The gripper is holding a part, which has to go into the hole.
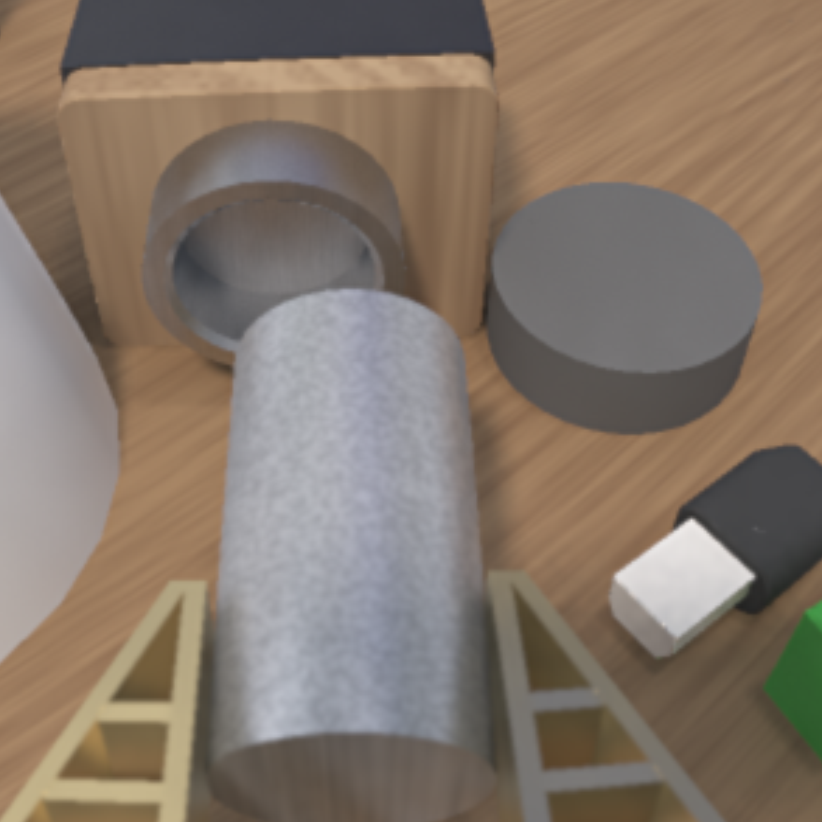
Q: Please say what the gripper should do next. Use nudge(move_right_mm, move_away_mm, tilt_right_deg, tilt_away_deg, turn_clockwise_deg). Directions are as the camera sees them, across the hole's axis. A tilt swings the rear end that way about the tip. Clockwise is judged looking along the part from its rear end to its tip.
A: nudge(-10.3, 12.6, 1, -2, 0)

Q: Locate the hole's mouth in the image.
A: [273, 283]

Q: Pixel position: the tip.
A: [350, 369]

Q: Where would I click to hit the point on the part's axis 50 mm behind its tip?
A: [350, 745]

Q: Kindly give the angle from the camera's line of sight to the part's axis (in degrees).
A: 49.7 degrees

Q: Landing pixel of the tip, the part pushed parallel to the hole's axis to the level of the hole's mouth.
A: [344, 218]

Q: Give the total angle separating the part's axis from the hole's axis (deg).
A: 2.1 degrees
